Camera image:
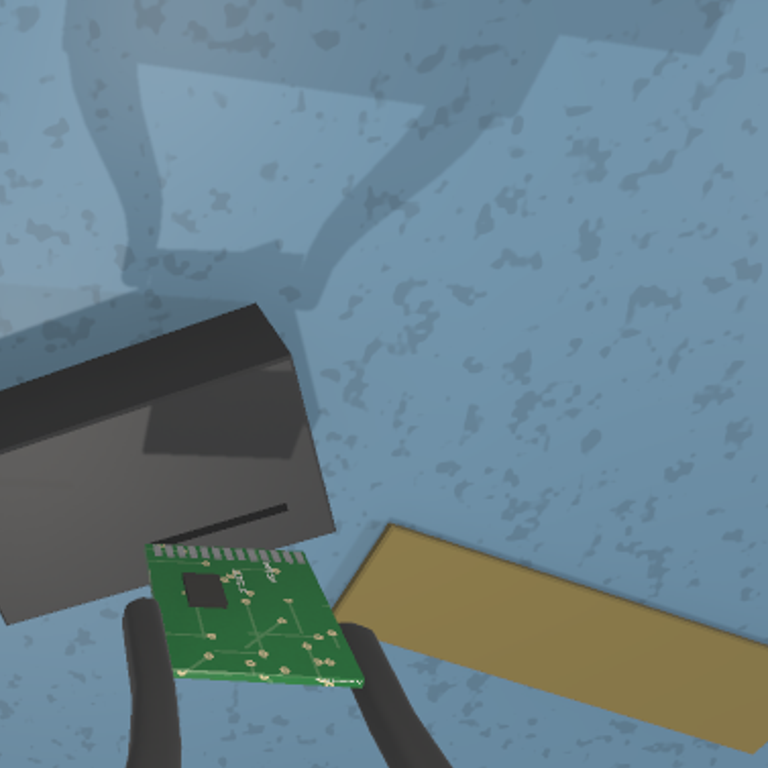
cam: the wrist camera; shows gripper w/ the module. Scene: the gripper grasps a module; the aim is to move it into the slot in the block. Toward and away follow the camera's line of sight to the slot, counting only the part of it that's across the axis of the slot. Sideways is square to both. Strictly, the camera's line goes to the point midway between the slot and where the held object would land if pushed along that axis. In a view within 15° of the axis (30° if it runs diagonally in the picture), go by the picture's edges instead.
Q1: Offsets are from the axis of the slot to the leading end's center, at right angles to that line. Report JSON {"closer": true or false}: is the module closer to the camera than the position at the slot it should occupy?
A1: {"closer": true}

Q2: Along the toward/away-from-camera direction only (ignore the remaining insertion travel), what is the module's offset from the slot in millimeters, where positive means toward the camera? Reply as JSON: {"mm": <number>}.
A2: {"mm": 8.7}

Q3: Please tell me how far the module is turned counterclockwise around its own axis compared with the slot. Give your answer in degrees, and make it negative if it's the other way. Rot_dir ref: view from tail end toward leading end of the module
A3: -23

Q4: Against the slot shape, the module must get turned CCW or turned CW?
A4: CCW

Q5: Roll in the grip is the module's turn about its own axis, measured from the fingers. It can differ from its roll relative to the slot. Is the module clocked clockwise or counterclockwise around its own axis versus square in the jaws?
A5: Counterclockwise

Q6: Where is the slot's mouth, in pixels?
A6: [217, 527]

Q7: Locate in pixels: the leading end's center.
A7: [223, 550]

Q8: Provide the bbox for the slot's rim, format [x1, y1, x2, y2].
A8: [149, 502, 288, 550]

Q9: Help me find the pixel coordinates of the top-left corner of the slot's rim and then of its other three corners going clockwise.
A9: [149, 543], [286, 502], [288, 510], [151, 550]

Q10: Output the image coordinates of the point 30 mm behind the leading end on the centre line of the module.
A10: [260, 665]

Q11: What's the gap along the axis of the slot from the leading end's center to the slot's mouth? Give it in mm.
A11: 19.8 mm

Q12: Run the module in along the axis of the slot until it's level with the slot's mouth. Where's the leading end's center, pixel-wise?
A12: [204, 492]
